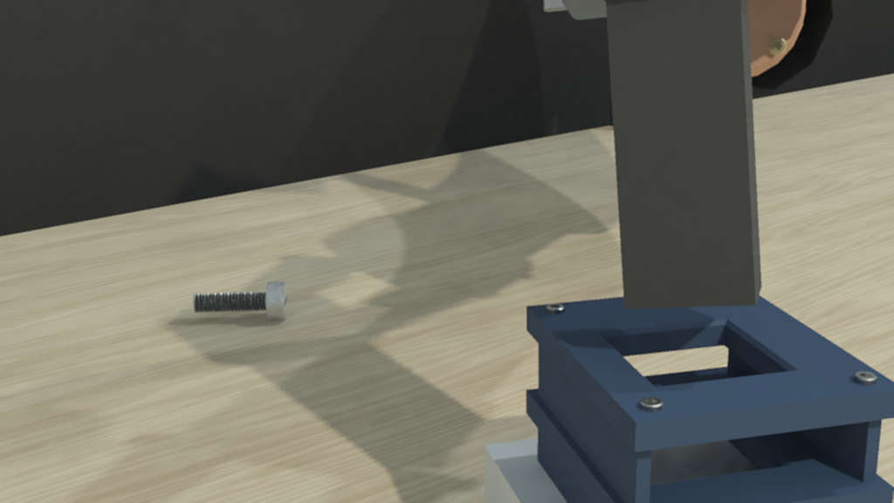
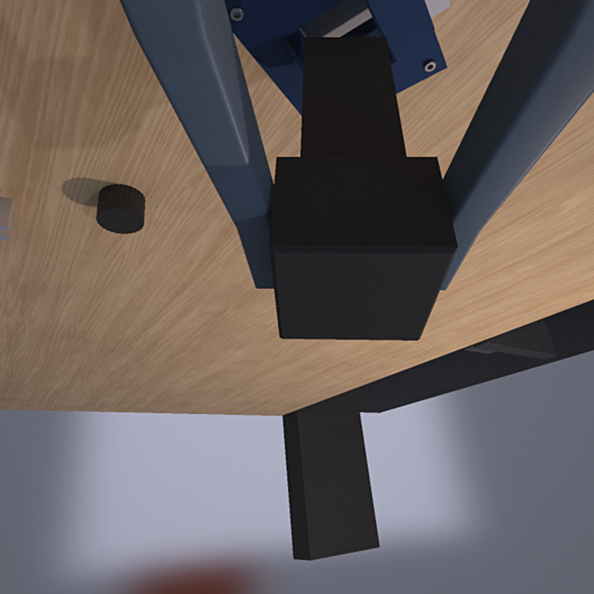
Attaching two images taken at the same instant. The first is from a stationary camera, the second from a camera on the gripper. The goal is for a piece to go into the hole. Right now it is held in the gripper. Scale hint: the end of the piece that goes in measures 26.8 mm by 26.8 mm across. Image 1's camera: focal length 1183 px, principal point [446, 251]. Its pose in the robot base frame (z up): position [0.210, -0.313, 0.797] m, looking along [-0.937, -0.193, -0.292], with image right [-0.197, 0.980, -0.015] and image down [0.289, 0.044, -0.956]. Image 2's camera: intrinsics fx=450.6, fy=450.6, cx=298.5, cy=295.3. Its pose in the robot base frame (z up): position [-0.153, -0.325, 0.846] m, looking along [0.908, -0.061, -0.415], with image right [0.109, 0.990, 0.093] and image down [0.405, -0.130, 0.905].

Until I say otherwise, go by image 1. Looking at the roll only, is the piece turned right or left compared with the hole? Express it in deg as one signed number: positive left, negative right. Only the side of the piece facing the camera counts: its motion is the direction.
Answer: +31
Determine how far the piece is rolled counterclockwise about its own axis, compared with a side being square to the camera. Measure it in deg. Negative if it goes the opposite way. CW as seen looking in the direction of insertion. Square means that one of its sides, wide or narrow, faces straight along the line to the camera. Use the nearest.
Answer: -6
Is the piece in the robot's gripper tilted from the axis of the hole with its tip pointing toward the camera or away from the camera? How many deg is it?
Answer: Toward, 11°
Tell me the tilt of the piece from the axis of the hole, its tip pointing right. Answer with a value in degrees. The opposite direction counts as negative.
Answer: +6
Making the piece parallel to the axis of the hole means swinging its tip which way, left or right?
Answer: Left
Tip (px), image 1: [695, 297]
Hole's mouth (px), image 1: [693, 350]
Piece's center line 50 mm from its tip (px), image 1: [682, 65]
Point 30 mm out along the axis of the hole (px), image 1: [700, 219]
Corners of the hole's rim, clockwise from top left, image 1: [603, 333], [725, 320], [791, 368], [657, 384]
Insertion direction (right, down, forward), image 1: [0.01, 0.96, 0.29]
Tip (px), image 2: [342, 76]
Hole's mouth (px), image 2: [338, 52]
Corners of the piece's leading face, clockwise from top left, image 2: [304, 37], [386, 36], [376, 110], [305, 110]
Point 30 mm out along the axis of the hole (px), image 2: [350, 113]
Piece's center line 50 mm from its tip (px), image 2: [348, 170]
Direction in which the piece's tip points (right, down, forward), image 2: [0.03, -0.82, 0.57]
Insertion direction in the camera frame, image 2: [-0.09, -0.90, 0.42]
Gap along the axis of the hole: 12.4 mm
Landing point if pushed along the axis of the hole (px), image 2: [338, 52]
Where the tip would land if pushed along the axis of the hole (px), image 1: [692, 350]
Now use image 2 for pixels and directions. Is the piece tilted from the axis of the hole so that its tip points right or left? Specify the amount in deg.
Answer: Right, 4°
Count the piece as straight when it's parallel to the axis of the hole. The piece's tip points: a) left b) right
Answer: b
